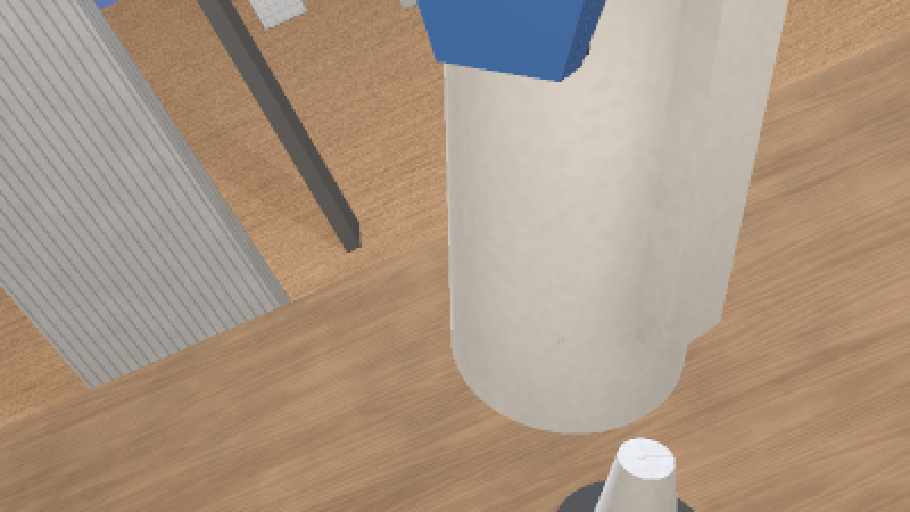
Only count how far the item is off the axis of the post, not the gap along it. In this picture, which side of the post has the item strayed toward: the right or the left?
It has strayed toward the left.

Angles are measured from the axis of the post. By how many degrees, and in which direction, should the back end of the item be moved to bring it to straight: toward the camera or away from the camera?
10°, away from the camera
